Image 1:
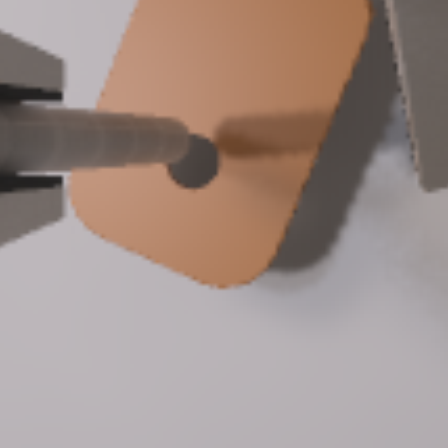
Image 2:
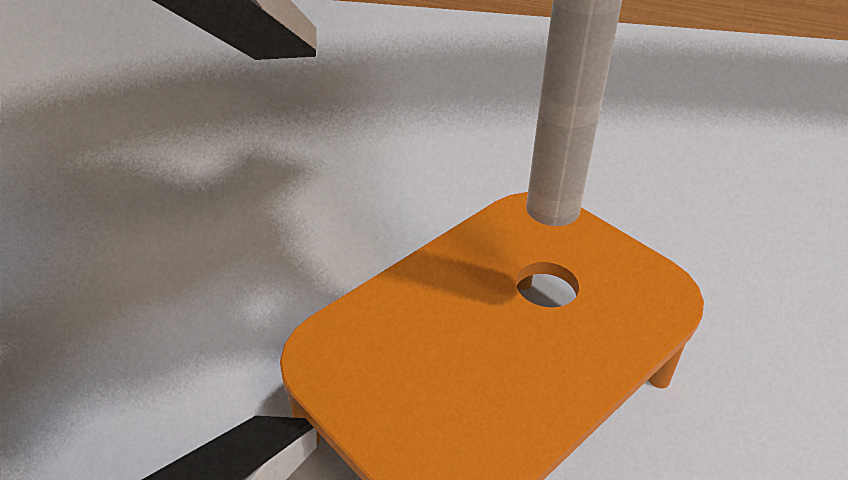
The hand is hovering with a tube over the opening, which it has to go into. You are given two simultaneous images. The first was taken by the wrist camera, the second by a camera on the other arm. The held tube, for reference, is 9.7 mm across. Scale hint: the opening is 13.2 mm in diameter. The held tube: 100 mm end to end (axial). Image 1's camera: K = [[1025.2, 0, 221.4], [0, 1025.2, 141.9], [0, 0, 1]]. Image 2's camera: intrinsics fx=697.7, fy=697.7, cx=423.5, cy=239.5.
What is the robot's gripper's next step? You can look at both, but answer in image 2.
Shift the tube 1.4 mm right and 4.9 mm farther from the camera. Then push it straight in.
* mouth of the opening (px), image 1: x=192, y=161
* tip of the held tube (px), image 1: x=168, y=140
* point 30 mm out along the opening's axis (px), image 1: x=159, y=164
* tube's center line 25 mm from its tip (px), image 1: x=135, y=139
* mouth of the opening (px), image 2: x=547, y=283
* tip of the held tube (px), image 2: x=552, y=208
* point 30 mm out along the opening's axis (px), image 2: x=567, y=168
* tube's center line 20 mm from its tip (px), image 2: x=568, y=114
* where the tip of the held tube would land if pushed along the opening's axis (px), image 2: x=537, y=299
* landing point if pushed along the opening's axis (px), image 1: x=194, y=140
